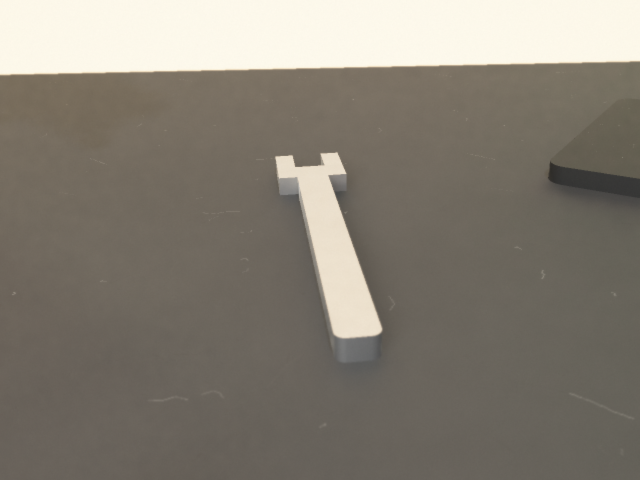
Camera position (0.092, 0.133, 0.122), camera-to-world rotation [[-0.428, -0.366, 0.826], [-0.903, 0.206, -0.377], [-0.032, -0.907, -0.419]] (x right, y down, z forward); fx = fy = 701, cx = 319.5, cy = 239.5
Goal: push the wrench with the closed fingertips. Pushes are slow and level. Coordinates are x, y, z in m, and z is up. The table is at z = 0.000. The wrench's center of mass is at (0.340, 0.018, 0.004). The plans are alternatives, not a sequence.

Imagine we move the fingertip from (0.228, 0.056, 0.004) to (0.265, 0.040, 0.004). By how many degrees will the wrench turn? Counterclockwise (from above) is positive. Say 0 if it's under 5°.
0

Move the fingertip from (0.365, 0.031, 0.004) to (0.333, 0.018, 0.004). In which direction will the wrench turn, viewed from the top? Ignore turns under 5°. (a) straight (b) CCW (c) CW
a

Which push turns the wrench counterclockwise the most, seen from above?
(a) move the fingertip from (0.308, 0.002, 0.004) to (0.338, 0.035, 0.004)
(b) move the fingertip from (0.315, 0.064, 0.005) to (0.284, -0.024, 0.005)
(b)
